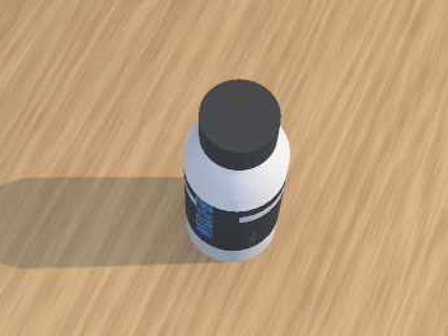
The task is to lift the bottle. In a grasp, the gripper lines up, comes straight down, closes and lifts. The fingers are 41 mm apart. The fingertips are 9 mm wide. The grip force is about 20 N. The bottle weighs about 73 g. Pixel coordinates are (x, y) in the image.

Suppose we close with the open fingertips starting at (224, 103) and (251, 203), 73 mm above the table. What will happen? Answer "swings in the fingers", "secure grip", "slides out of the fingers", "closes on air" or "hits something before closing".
secure grip
